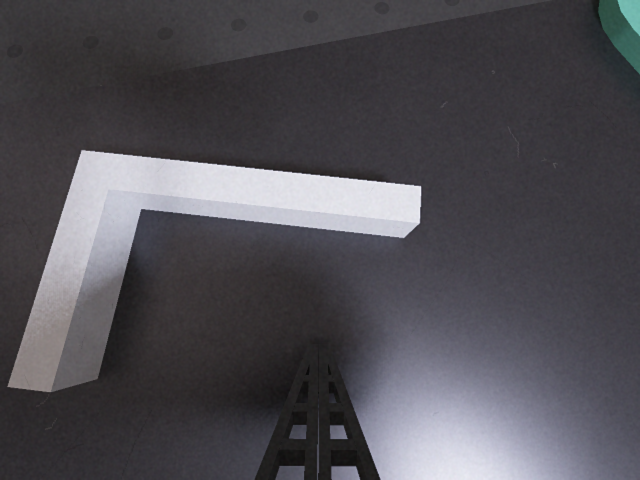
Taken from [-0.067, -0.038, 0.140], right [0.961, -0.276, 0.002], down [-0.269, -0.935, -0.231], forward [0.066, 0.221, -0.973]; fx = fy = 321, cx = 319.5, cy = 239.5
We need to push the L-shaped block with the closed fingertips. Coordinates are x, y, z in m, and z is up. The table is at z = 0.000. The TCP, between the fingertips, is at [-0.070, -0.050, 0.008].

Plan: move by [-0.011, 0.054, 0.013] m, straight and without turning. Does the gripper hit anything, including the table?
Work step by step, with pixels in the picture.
Path of the gripper's tip: [318, 348] to [252, 219]
Height above the table: 0.008 m to 0.021 m
Nothing is in the way.
Answer: No.

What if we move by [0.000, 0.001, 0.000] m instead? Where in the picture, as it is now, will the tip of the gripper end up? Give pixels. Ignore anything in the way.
[318, 346]
